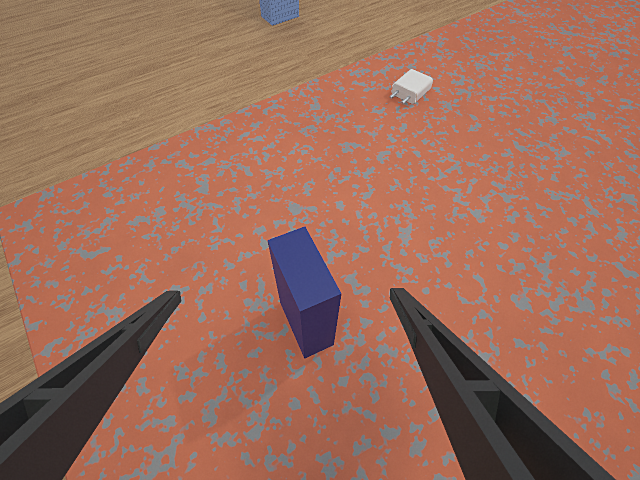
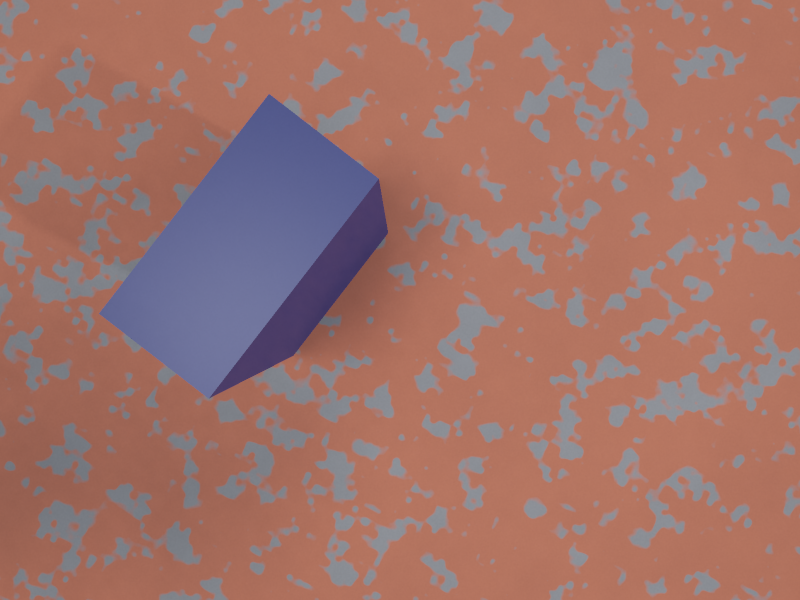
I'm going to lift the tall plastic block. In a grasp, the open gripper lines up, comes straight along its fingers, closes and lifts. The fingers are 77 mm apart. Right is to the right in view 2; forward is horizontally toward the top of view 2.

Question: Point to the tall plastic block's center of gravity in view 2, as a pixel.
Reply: [284, 261]
